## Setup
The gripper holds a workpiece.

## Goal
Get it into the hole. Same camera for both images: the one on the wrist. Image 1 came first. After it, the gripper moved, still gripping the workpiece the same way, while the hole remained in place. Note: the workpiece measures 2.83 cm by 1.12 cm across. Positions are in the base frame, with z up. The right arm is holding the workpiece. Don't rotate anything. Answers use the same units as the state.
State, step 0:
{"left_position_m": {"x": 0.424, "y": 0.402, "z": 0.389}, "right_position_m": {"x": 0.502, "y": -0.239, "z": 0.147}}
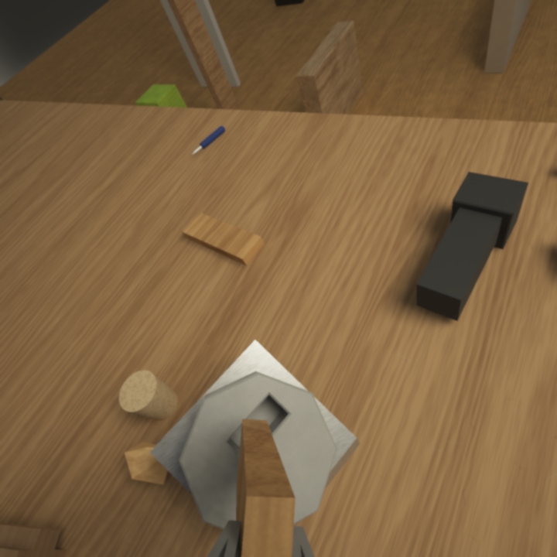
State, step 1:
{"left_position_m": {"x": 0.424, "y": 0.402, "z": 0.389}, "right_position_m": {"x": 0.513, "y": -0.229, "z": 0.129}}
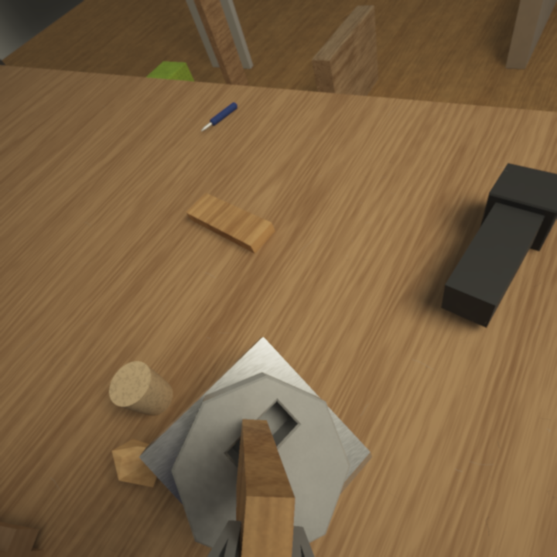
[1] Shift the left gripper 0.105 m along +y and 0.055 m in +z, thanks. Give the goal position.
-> {"x": 0.424, "y": 0.507, "z": 0.444}
